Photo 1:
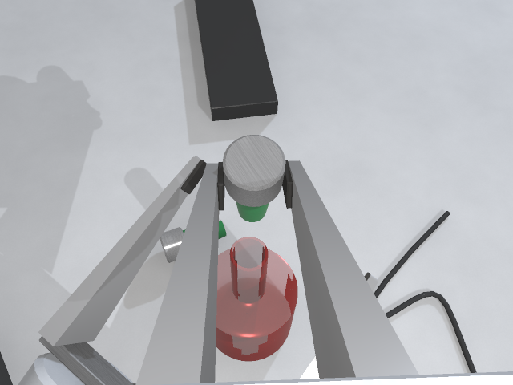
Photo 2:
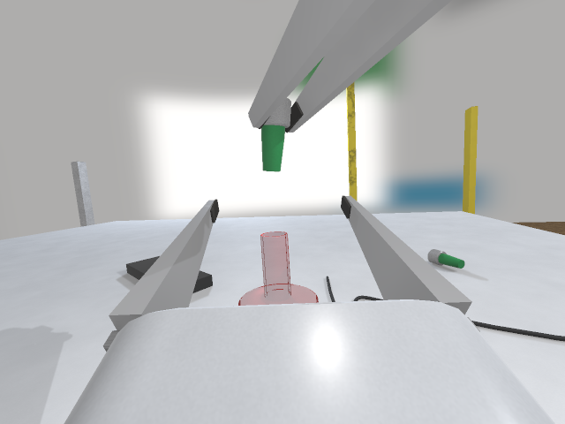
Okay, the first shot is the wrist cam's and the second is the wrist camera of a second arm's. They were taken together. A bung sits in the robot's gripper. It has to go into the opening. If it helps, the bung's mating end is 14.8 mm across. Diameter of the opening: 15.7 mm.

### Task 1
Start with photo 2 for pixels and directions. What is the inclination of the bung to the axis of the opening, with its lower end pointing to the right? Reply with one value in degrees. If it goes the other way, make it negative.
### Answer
-6
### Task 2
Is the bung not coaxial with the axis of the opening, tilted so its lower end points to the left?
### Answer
Yes
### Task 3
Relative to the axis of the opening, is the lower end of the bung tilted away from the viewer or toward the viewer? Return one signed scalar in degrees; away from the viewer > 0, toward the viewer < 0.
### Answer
+7
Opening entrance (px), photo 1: (249, 253)
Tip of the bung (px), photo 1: (252, 208)
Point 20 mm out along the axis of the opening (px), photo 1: (249, 233)
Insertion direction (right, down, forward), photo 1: [0.00, 0.53, 0.85]
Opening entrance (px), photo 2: (274, 234)
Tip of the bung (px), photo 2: (271, 170)
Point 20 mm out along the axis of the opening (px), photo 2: (272, 204)
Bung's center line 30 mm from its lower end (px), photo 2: (273, 122)
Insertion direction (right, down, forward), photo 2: [0.06, 0.99, 0.11]
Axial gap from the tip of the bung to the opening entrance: 42 mm
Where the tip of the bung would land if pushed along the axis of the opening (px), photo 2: (275, 233)
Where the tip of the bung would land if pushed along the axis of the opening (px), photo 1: (251, 253)
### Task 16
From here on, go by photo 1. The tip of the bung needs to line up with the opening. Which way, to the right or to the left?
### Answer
Left
